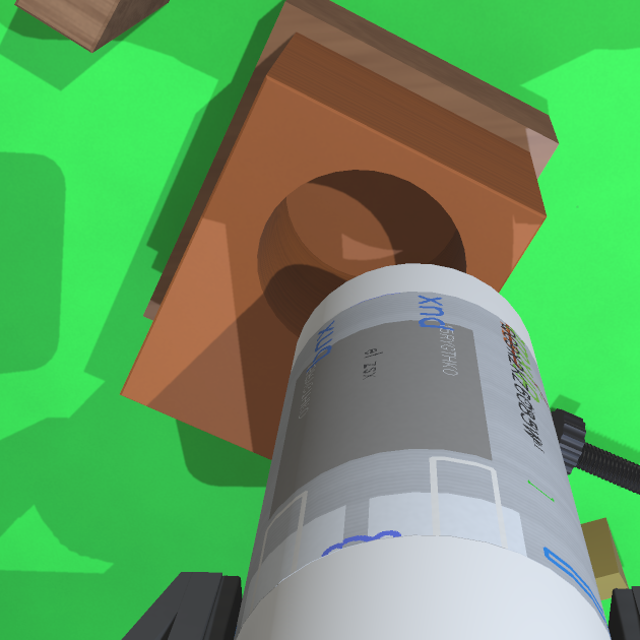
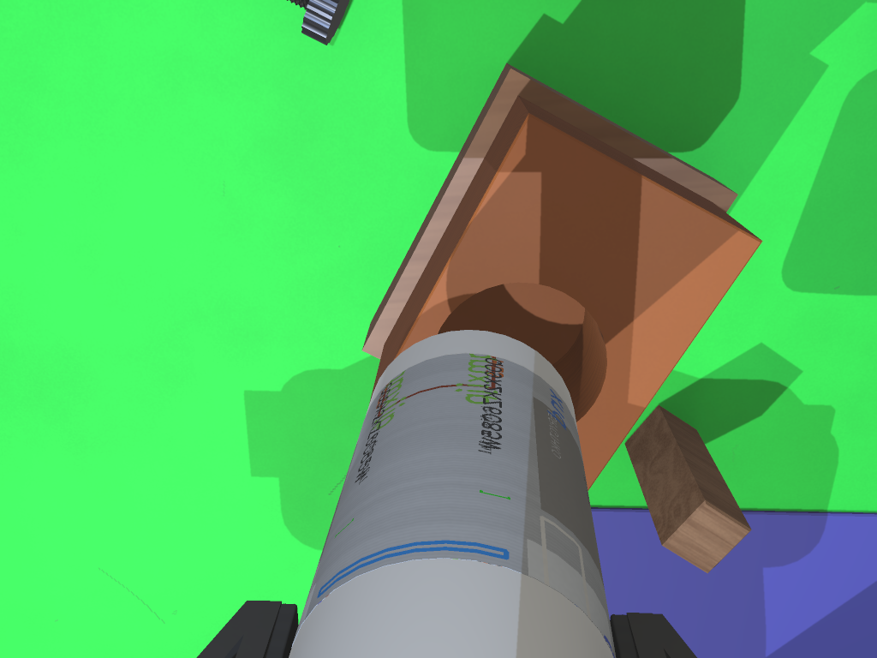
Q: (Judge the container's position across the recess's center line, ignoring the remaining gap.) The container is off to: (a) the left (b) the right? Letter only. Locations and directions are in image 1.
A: b
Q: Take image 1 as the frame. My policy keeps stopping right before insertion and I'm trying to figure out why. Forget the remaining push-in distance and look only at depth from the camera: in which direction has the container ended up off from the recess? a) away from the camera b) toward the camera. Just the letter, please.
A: a
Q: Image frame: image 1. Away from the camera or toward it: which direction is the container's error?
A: Away from the camera.
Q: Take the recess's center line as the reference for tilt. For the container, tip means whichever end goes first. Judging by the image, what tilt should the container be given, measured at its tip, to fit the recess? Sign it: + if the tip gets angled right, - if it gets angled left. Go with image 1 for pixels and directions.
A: 2°
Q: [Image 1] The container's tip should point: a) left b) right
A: b
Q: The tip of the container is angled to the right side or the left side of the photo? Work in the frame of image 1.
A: It is angled to the left side.
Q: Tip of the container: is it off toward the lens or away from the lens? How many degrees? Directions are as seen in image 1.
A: Away from the lens, 2°
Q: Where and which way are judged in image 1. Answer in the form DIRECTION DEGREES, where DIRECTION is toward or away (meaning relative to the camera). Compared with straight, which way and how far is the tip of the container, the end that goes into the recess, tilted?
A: away 2
